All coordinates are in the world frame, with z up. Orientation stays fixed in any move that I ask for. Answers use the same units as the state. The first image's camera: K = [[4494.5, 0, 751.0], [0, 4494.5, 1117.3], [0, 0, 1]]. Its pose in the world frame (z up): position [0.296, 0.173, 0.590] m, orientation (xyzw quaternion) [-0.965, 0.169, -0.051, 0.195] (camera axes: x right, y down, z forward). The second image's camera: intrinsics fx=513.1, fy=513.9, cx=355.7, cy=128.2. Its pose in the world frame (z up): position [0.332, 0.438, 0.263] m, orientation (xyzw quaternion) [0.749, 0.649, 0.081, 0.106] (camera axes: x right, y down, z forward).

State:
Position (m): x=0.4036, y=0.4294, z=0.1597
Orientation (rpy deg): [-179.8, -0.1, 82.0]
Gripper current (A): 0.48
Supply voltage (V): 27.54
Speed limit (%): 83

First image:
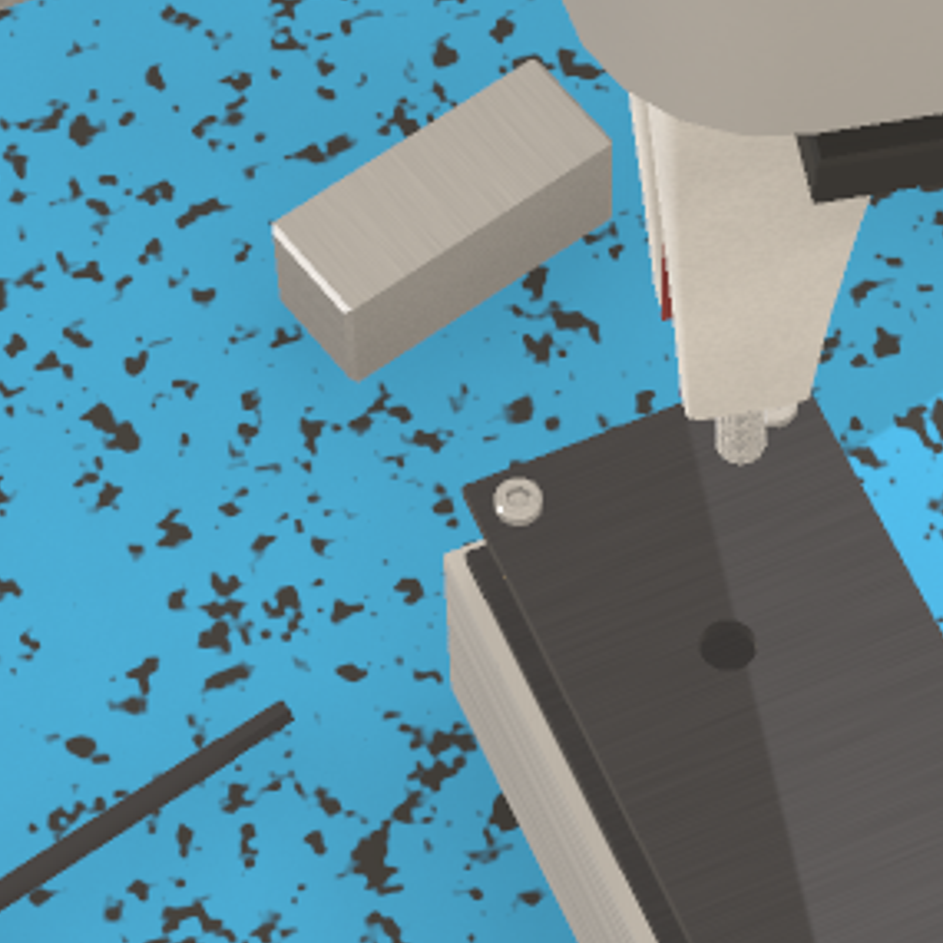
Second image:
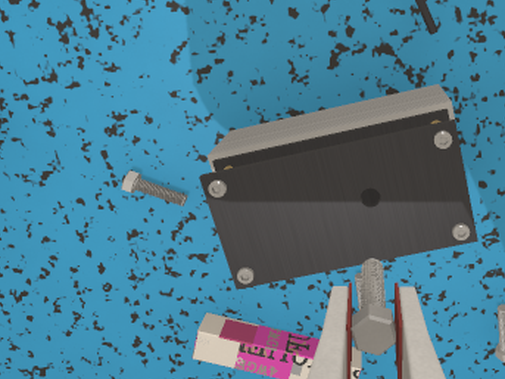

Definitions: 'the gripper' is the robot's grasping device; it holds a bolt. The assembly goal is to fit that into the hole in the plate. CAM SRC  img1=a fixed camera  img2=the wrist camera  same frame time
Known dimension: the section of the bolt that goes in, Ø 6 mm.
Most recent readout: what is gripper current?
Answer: 0.48 A
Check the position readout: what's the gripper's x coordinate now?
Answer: 0.4036 m
